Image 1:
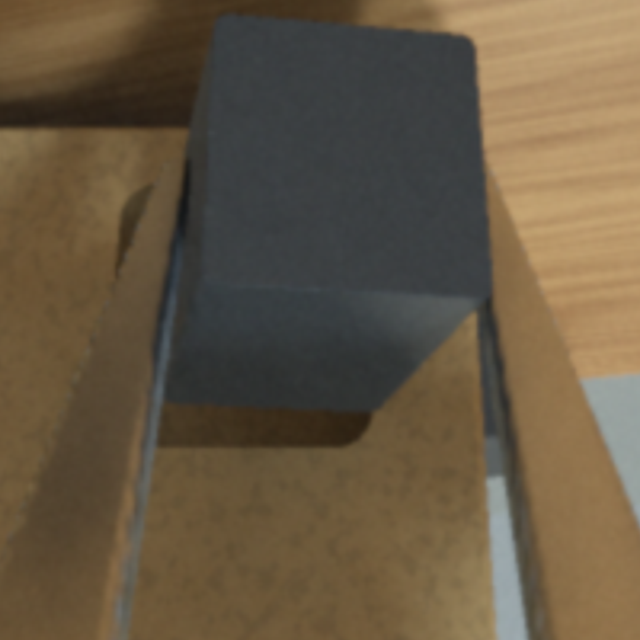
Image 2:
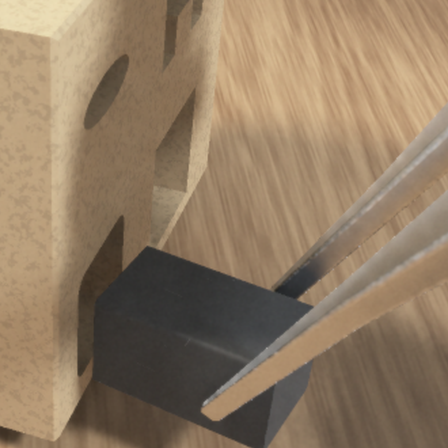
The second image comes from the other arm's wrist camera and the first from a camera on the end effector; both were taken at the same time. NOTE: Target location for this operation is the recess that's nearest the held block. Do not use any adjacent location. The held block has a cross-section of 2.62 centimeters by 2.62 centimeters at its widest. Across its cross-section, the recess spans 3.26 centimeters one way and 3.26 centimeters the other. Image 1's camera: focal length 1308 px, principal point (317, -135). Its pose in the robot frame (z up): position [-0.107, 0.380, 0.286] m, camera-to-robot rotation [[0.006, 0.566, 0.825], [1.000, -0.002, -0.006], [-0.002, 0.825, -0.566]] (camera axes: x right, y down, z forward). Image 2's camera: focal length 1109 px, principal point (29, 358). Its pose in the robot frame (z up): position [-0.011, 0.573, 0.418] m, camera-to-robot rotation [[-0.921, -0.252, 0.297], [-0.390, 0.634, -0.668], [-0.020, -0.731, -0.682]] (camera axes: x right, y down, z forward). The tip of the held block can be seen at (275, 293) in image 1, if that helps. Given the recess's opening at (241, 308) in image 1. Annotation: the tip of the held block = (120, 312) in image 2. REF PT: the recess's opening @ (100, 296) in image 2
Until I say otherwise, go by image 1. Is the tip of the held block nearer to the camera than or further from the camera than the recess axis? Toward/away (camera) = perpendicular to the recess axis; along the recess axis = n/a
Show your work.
Image 1: leading end at (275, 293), recess at (241, 308)
Image 2: leading end at (120, 312), recess at (100, 296)
Let g be the gap along the axis, d the offset away from image 1's camera, and s the offset to the right in image 1
s ≈ 4.4 mm
In image 1 it looks 0.8 mm out along the axis: 0.28 g + 0.96 d - 0.04 s = 0.8
In image 2 it looks 5.6 mm out along the axis: 0.97 g + 0.2 d - 0.16 s = 5.6
Solving: g = 6.7 mm, d = -0.9 mm
Answer: Nearer
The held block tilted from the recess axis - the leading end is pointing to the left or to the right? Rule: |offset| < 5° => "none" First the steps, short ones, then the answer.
Leading end at (275, 293)
30 mm back along its center line: (318, 208)
If it were straight, that would be at (266, 206)
The difference has a component of 51.8 px to the right
At about 9.79 px/mm, that's 51.8 / 9.79 = 5.3 mm
Its rear end leans asin(5.3 / 30) = 10° that way, so its leading end points to the left
Answer: Left
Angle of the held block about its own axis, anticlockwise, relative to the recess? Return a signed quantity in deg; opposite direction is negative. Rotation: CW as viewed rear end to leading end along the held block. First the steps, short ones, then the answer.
Across its leading end, its midline runs from (167, 287) to (381, 299)
Matched to the recess, that would run from (167, 287) to (381, 299)
So it's rolled about 0°
Answer: 0
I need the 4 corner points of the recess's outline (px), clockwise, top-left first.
(123, 183), (369, 183), (374, 448), (99, 448)
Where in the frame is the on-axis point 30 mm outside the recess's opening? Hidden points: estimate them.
(226, 227)
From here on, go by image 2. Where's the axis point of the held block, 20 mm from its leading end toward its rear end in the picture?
(192, 341)
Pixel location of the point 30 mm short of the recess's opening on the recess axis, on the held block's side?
(216, 325)
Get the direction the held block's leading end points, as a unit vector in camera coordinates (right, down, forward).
[-0.84, -0.36, 0.41]
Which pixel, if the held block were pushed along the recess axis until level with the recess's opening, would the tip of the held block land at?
(94, 306)
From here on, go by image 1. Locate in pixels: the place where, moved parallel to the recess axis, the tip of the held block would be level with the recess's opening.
(277, 309)
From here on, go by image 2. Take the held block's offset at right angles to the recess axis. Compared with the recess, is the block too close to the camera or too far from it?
Too close
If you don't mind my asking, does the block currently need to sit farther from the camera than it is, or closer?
farther
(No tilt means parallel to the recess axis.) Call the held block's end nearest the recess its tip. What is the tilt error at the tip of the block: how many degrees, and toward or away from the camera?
8° away from the camera
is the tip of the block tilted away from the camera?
yes
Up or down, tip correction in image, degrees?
Down 7°
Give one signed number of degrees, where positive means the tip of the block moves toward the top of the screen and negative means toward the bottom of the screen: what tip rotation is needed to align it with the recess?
-7
